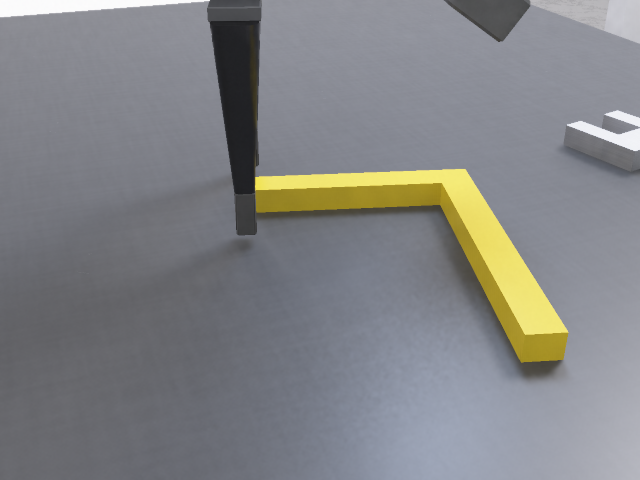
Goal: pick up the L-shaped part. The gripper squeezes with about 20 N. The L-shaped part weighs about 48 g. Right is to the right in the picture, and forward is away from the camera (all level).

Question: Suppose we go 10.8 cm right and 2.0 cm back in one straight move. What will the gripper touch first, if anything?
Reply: The L-shaped part
